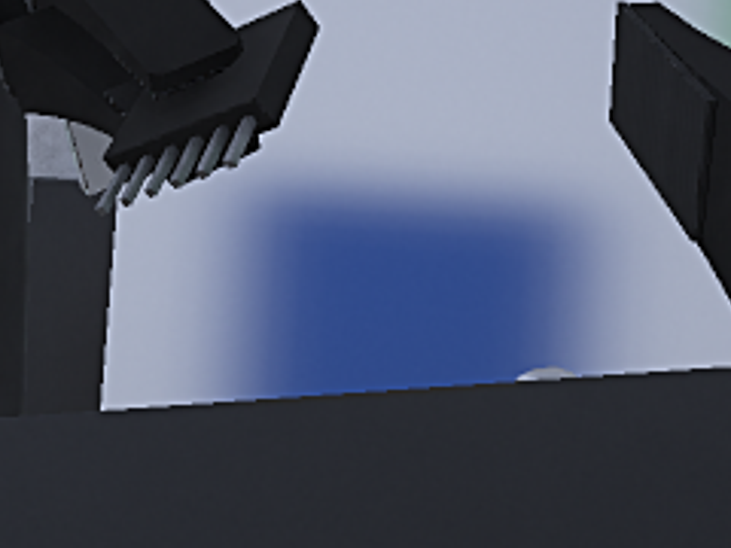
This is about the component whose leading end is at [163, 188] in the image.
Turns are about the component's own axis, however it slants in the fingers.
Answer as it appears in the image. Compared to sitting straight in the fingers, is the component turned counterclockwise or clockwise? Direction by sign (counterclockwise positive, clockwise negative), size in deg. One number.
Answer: 26

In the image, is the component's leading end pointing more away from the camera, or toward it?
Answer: toward
